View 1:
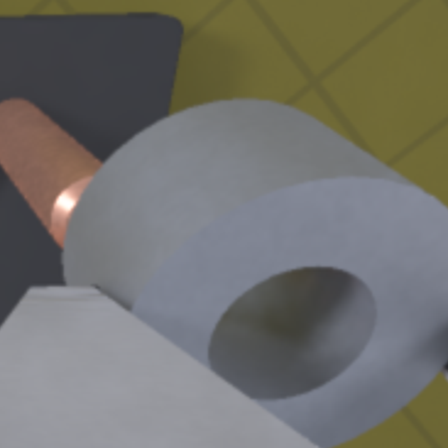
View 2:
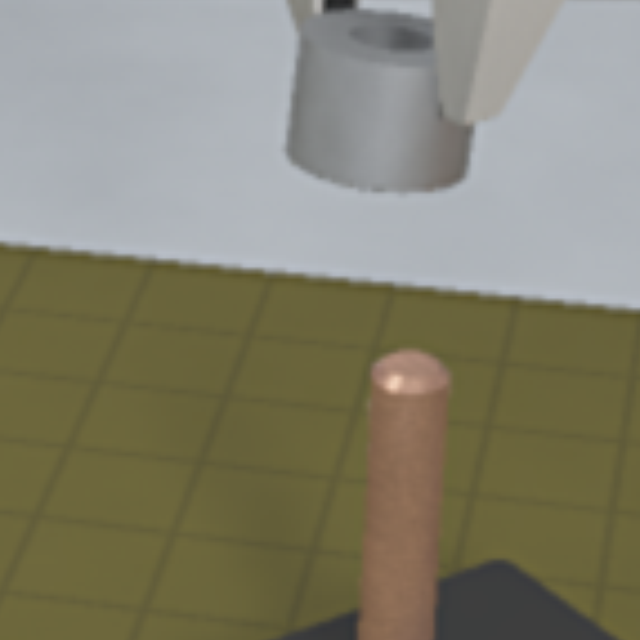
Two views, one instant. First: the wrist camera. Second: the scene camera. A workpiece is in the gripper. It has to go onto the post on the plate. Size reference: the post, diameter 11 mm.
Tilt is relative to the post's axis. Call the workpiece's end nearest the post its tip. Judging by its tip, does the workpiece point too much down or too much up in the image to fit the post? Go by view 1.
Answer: up
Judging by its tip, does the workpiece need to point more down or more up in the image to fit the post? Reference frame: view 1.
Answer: down
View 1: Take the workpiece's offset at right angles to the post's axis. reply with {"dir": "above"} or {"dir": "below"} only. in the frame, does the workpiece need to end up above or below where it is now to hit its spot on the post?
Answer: {"dir": "below"}
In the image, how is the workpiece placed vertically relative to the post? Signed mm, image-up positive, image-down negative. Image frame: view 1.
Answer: +8.7 mm
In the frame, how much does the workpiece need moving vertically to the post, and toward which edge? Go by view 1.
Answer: 8.7 mm, toward the bottom edge
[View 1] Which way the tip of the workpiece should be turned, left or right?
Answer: It should be turned to the right.
